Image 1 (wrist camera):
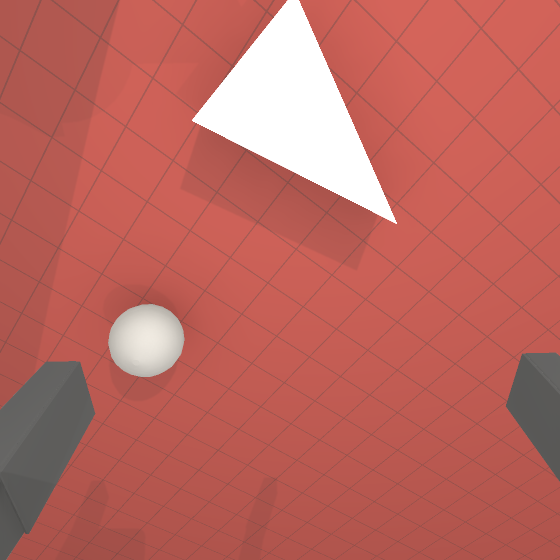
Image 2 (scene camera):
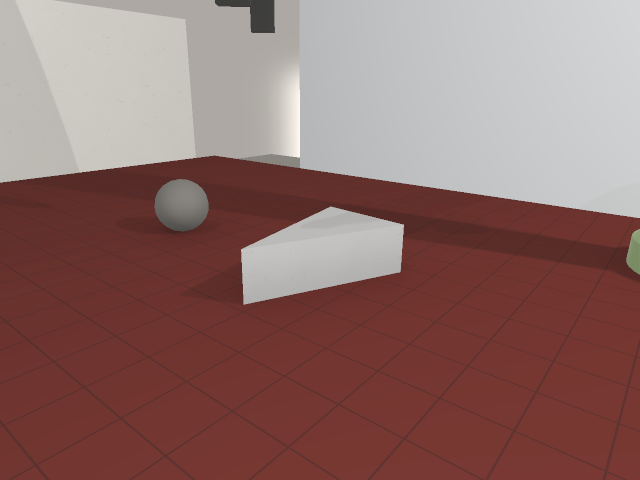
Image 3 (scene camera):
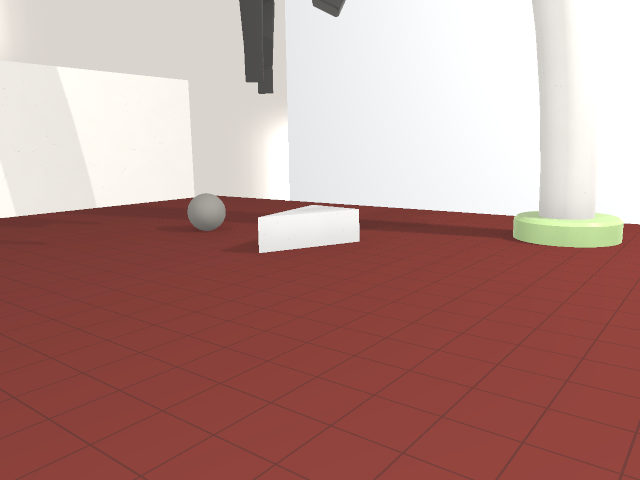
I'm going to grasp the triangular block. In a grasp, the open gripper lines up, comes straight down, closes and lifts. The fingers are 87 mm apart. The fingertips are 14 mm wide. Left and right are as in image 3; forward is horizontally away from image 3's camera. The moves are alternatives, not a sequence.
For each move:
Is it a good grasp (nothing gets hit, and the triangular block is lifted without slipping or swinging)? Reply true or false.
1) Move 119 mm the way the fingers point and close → false
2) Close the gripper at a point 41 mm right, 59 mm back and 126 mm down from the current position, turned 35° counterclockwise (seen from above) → false
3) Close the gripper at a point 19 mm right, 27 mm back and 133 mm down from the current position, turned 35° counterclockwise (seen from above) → true
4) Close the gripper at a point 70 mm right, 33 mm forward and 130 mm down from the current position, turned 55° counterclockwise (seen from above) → false
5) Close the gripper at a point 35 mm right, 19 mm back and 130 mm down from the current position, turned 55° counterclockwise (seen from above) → true
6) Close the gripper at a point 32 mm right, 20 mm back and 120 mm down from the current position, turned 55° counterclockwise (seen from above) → true
